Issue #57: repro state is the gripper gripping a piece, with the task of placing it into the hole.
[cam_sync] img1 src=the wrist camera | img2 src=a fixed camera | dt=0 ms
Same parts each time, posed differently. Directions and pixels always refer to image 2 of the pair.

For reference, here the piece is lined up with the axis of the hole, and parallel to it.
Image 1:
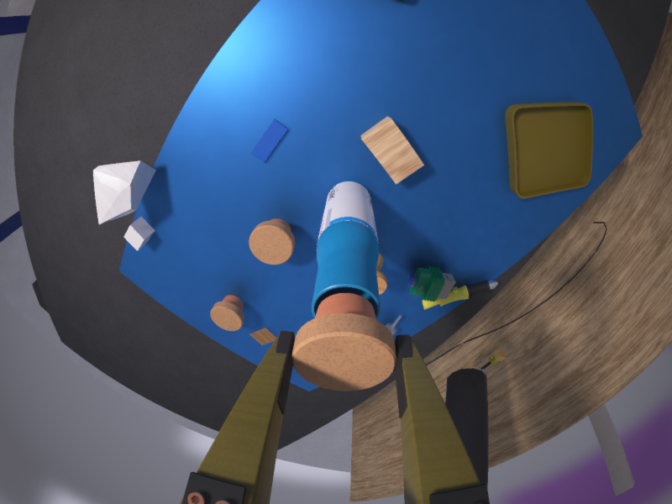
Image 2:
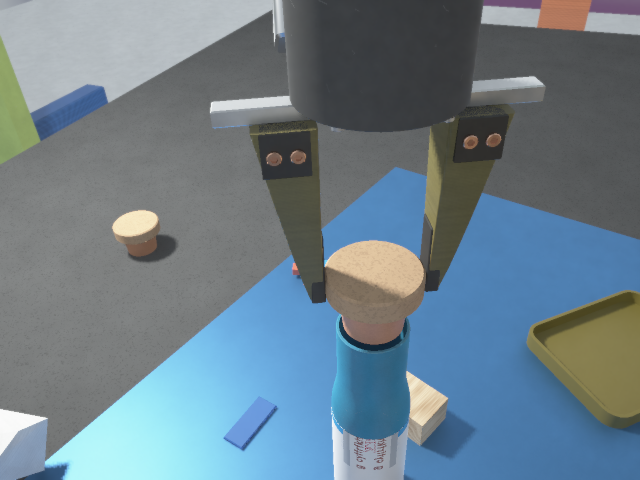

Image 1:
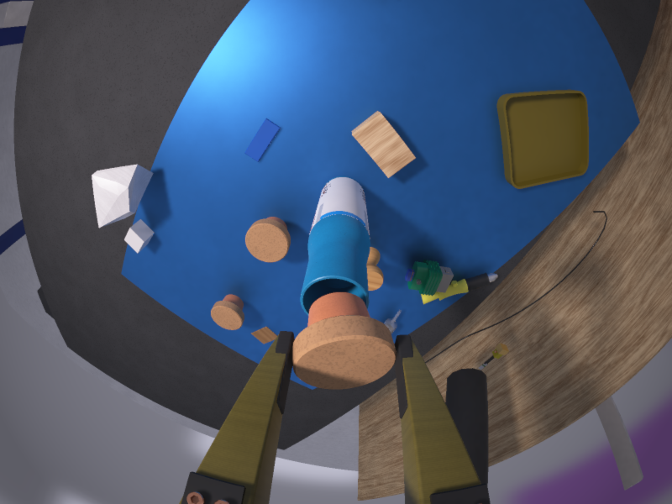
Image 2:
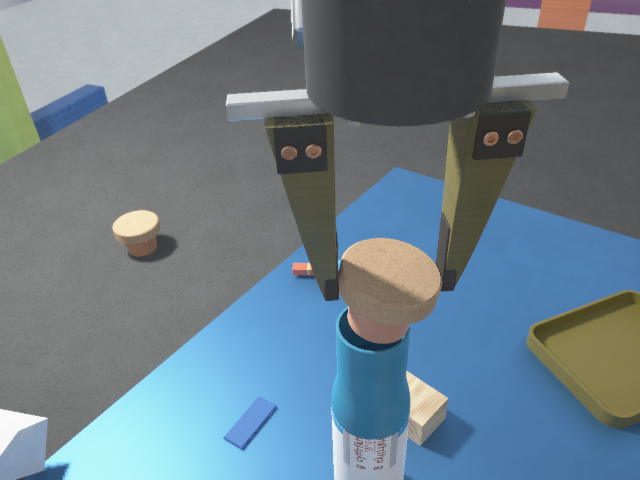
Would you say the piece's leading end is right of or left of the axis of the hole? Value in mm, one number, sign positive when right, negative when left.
+2.1
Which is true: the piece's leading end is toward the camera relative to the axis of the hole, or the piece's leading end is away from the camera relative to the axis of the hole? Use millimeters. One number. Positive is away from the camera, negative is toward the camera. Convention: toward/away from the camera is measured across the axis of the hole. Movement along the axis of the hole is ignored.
-1.2
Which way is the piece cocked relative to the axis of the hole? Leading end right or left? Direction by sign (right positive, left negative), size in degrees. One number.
-9
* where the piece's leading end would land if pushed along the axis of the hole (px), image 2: x=377, y=327
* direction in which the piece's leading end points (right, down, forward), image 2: [-0.12, 0.77, 0.63]

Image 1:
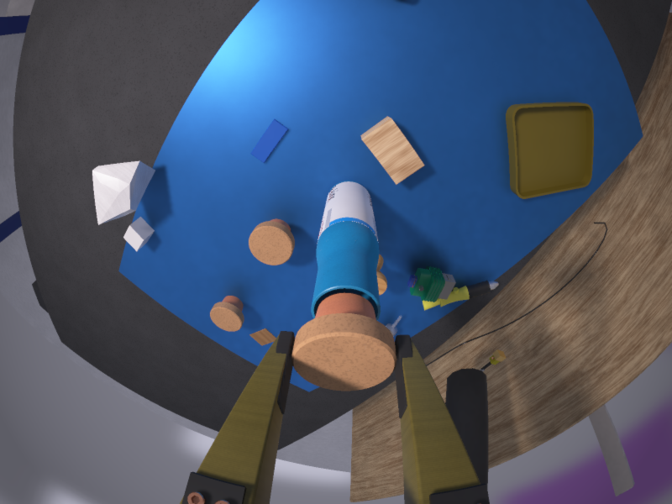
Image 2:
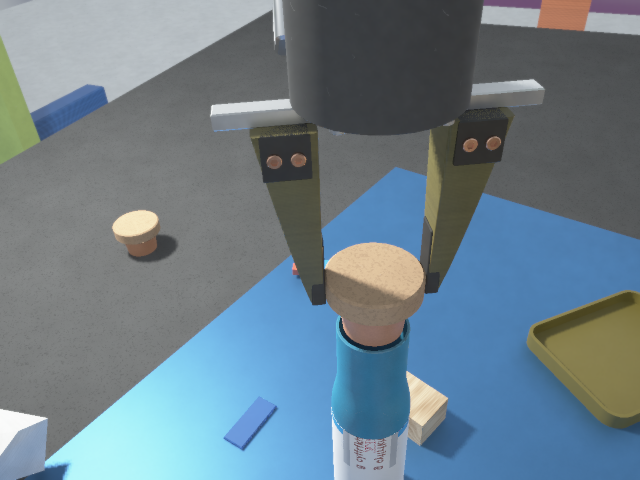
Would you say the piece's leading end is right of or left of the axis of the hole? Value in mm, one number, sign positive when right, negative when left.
0.0
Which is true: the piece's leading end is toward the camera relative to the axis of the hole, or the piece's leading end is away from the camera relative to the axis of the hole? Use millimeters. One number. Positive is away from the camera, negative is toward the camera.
-0.1
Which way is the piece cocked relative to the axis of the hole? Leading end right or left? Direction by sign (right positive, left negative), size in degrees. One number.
0
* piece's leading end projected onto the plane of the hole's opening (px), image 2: x=372, y=325
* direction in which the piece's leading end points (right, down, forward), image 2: [0.04, 0.80, 0.60]
